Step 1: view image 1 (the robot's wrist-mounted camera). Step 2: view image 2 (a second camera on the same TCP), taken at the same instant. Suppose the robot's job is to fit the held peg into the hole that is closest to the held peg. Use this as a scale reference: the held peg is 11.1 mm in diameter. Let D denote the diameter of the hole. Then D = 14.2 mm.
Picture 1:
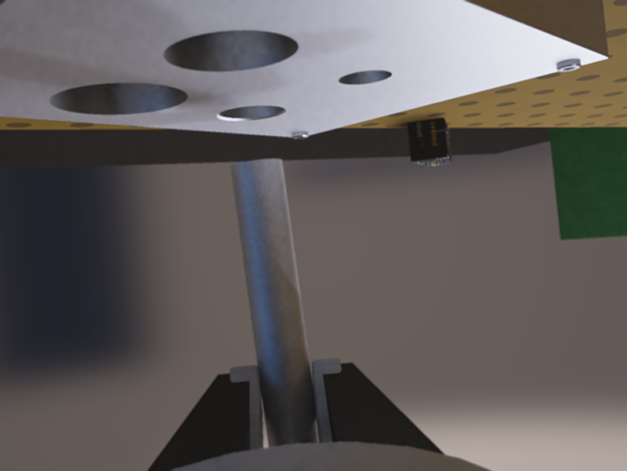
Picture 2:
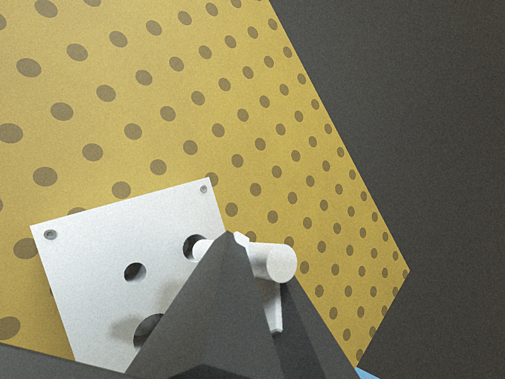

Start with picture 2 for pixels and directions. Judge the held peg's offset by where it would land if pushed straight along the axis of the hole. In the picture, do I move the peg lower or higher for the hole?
Move it higher in the picture.
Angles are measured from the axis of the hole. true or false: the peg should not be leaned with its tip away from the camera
true
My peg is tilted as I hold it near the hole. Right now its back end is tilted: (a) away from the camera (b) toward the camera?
b
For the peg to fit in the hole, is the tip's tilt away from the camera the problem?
Yes
